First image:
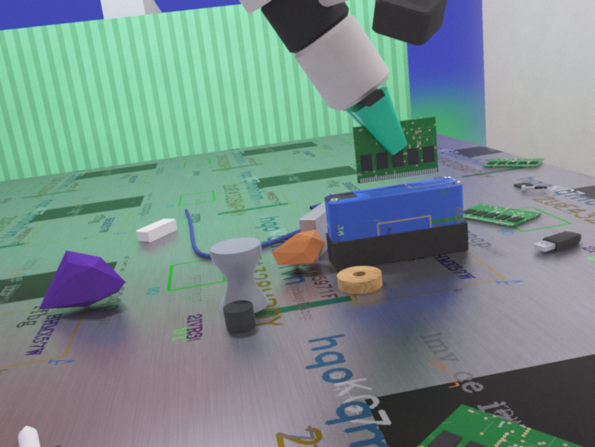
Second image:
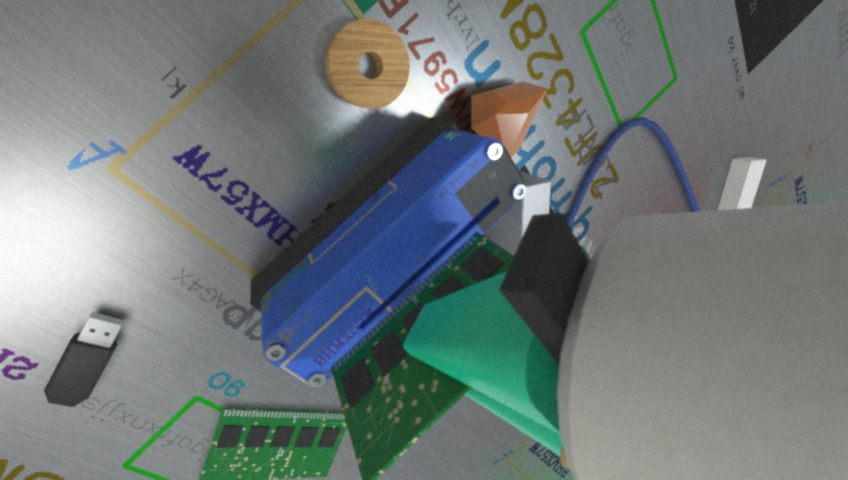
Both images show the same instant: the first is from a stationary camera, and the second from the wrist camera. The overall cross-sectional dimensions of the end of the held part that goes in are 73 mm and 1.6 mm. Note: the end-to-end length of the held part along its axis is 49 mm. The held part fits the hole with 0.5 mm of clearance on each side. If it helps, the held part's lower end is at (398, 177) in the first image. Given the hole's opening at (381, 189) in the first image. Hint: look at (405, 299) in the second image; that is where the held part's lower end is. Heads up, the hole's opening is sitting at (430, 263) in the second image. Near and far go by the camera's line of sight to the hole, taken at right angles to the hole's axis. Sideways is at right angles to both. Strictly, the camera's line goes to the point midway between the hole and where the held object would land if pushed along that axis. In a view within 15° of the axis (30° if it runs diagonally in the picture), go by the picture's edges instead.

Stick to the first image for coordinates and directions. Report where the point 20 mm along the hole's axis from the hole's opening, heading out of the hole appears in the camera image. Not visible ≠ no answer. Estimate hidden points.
(379, 166)
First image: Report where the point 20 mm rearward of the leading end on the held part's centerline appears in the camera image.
(396, 155)
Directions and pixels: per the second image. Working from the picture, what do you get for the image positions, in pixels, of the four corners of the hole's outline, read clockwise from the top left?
(359, 325), (495, 199), (498, 203), (363, 329)
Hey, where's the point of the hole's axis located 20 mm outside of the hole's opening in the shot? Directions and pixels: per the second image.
(452, 286)
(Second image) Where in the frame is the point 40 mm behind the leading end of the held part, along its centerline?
(453, 366)
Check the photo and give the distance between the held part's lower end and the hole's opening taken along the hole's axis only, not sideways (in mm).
8.3 mm
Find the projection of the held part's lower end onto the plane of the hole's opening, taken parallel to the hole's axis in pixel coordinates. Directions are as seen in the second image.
(398, 289)
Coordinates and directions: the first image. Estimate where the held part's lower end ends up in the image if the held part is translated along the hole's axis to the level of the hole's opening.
(398, 186)
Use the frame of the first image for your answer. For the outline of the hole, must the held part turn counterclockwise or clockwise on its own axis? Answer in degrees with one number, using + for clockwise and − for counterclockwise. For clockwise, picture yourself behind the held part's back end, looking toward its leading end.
0.0
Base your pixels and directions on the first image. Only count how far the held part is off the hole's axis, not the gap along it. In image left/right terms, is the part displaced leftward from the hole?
No
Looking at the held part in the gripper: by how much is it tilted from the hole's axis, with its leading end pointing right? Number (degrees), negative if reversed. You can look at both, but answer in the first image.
0.0
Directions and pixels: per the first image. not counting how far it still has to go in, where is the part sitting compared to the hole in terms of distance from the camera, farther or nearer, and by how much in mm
farther, 2.9 mm
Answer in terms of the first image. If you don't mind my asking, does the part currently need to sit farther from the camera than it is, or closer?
closer
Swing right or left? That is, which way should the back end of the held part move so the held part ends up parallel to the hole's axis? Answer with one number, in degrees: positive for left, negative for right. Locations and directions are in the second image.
0.0
